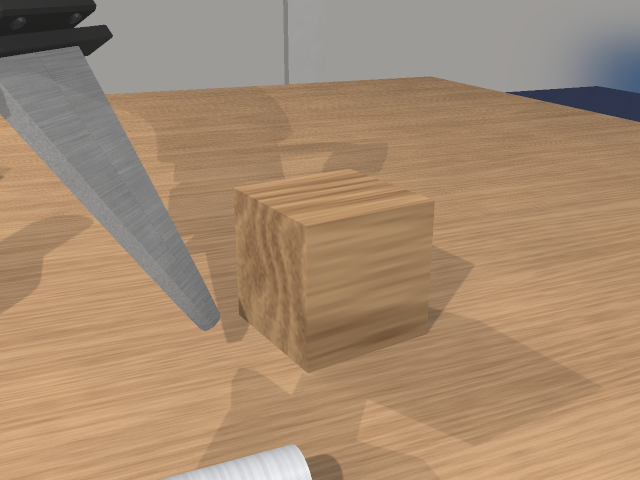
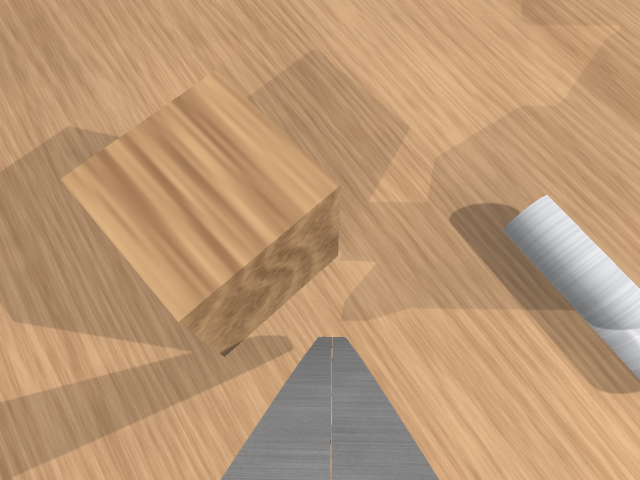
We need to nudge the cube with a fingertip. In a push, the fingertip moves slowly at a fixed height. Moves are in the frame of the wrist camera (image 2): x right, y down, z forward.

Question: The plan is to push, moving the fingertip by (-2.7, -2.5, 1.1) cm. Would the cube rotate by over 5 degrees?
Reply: No

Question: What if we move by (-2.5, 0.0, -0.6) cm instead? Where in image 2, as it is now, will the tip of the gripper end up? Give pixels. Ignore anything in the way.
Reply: (257, 346)

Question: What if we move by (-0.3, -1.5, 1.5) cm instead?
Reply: (322, 294)

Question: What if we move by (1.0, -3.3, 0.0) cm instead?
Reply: (360, 245)
